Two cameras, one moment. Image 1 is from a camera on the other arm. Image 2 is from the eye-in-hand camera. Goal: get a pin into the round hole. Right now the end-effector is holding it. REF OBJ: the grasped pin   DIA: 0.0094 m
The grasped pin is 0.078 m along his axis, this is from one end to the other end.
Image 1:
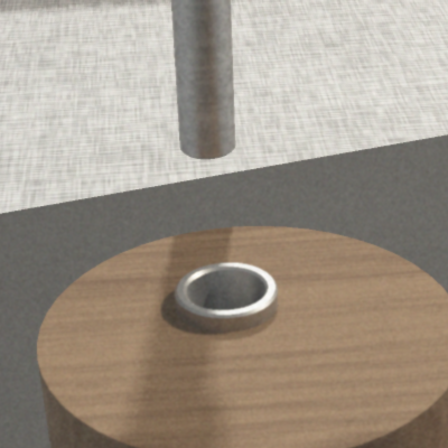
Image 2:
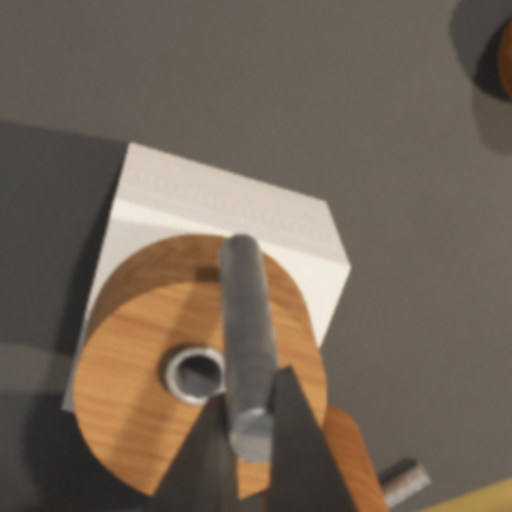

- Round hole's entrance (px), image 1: (225, 287)
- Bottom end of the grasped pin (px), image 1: (207, 148)
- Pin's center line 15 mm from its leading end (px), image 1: (203, 63)
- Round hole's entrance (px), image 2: (197, 377)
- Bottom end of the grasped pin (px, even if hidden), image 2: (240, 253)
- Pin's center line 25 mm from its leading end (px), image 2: (244, 297)
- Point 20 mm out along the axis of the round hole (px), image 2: (197, 419)
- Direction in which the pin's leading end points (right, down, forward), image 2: [-0.05, -0.49, 0.87]
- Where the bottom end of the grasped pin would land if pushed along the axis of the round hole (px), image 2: (239, 243)
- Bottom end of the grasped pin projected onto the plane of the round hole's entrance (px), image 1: (209, 181)
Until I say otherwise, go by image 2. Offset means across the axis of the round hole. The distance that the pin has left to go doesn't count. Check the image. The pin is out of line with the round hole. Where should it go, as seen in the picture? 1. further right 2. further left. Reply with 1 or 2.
2
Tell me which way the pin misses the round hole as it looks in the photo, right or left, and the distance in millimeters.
Right, 11 millimeters
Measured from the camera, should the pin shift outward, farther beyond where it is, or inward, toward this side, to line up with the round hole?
Outward
